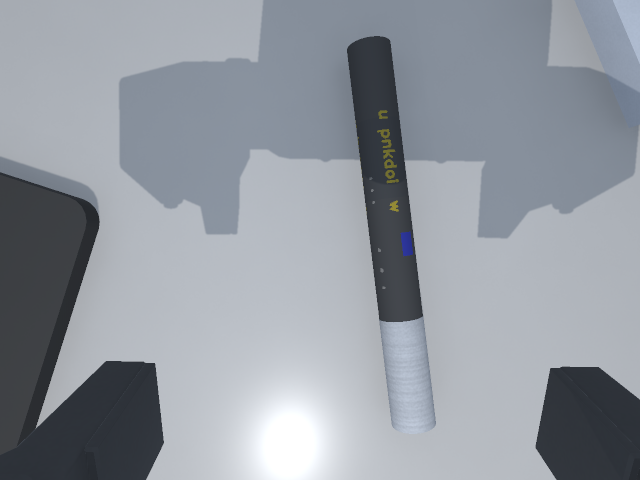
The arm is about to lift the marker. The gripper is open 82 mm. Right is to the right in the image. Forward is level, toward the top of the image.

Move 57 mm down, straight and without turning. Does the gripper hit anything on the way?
No.
